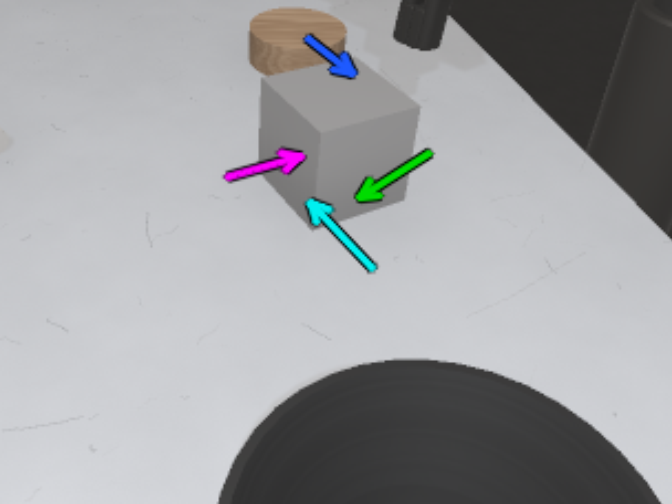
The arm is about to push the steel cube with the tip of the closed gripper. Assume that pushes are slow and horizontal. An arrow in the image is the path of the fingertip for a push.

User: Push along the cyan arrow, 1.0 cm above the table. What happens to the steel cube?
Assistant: It slides, and turns clockwise by about 30° (seen from above).
